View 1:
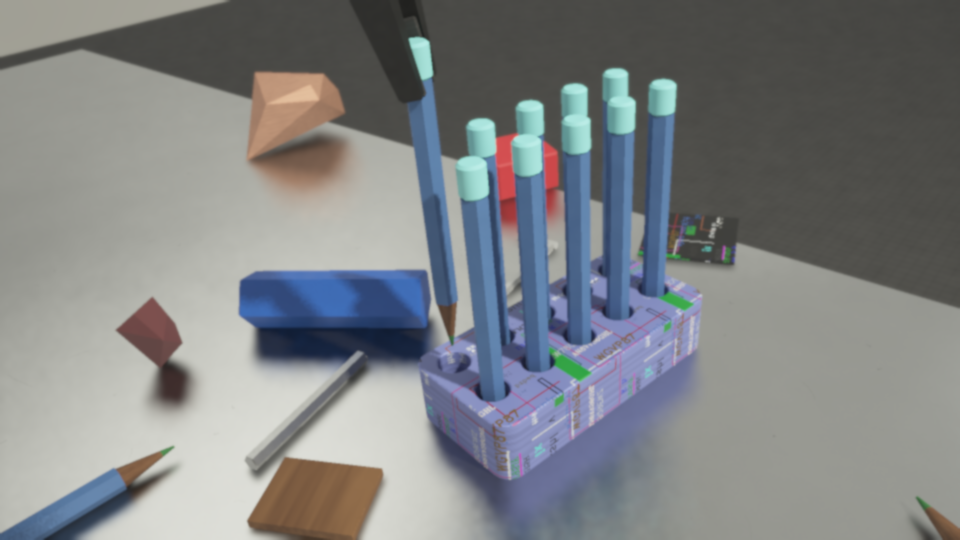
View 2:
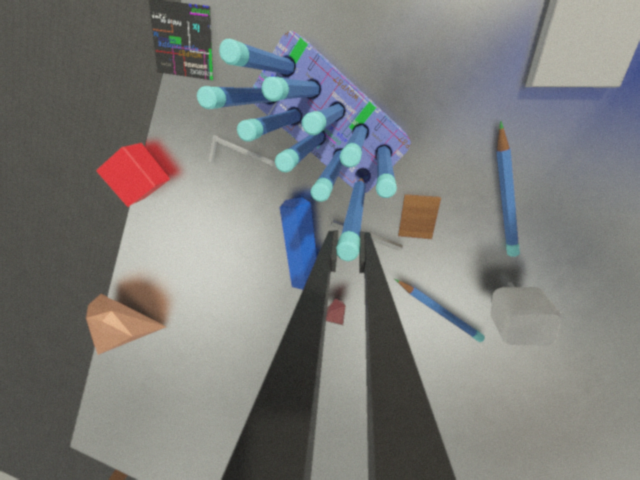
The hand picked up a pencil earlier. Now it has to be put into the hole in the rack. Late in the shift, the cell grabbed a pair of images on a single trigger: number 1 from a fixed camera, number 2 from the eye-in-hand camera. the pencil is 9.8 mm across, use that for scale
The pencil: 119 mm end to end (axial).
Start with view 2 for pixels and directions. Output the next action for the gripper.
It's lined up and straight, so guide it straight in.
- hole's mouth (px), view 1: (454, 361)
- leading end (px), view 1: (452, 345)
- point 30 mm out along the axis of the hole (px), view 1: (446, 299)
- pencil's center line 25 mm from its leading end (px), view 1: (445, 292)
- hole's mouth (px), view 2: (362, 176)
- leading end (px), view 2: (361, 178)
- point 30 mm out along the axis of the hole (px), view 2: (360, 186)
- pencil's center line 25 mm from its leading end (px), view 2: (359, 188)
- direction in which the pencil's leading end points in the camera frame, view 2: [0.17, -0.45, 0.88]
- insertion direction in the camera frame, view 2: [0.17, -0.45, 0.88]
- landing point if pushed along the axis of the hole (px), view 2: (361, 176)
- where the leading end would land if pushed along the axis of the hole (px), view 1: (454, 360)
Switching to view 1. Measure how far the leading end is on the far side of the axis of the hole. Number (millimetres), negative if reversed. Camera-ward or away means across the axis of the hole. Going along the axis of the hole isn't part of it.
1
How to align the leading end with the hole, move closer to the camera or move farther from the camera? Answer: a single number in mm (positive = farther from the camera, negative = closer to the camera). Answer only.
-1
